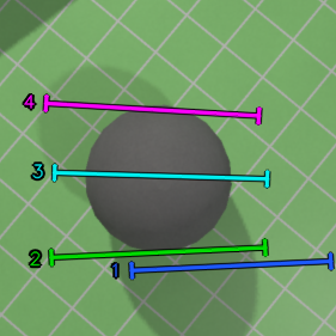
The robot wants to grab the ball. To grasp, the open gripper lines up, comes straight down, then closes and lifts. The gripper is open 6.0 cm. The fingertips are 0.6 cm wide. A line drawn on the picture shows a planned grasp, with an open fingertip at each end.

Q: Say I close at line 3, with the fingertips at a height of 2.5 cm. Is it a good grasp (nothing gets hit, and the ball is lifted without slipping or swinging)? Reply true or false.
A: true
